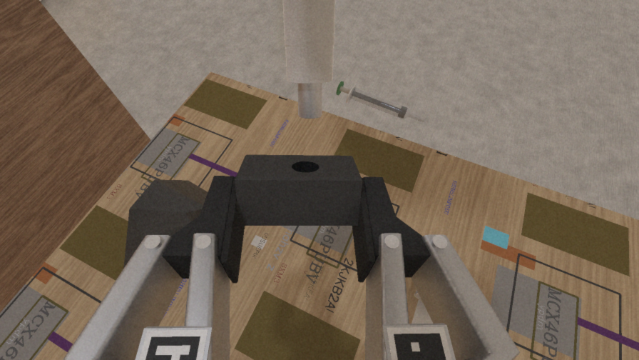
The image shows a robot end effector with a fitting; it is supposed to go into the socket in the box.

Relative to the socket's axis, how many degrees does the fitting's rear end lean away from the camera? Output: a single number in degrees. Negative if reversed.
+1
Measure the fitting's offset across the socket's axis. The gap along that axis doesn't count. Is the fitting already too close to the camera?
No
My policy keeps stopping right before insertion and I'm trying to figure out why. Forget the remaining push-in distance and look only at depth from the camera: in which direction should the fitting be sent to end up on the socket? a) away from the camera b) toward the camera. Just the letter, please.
b
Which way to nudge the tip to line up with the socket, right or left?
Left
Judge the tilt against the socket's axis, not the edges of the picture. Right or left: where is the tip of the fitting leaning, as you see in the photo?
right
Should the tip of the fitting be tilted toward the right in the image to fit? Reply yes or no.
no
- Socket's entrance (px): (305, 166)
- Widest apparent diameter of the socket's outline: 28 px
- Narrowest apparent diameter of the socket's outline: 11 px
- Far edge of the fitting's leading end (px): (310, 113)
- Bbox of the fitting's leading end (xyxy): [298, 113, 321, 118]
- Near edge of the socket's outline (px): (305, 172)
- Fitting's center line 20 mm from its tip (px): (309, 58)
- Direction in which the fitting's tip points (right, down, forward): [0.01, 0.90, 0.43]
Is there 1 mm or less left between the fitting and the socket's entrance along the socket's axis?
No
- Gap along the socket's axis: 15.6 mm
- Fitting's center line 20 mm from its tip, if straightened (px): (311, 58)
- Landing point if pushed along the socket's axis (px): (309, 154)
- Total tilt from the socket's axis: 2°
